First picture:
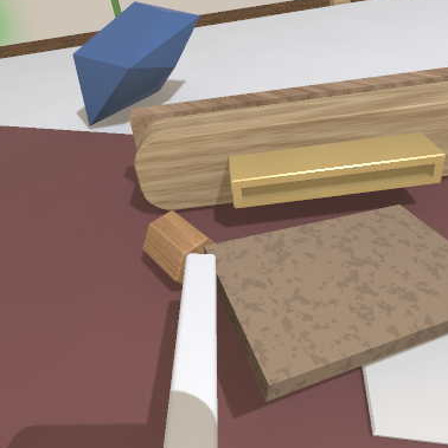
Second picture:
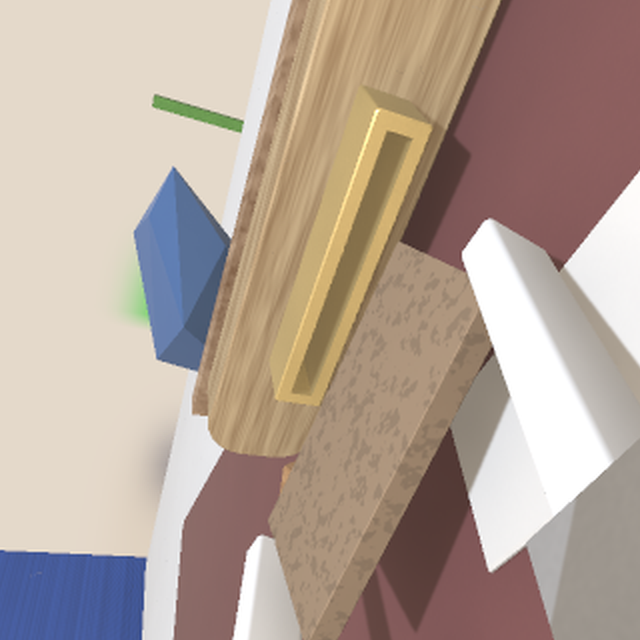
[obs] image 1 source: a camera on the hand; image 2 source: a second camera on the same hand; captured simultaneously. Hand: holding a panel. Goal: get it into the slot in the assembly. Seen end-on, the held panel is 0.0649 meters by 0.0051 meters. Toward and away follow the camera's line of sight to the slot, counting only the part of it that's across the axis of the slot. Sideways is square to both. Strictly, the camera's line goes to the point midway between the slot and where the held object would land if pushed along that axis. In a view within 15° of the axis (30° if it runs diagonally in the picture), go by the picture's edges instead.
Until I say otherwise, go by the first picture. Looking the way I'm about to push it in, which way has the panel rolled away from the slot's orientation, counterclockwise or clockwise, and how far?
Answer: Clockwise, 10°.

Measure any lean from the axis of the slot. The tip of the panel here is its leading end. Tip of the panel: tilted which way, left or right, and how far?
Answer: 17° to the left

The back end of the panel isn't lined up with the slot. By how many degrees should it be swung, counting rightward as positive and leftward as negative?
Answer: -17°

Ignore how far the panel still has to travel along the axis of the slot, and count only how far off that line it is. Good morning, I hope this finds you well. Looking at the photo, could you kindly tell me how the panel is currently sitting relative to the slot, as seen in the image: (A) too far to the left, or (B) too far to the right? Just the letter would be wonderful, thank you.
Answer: A
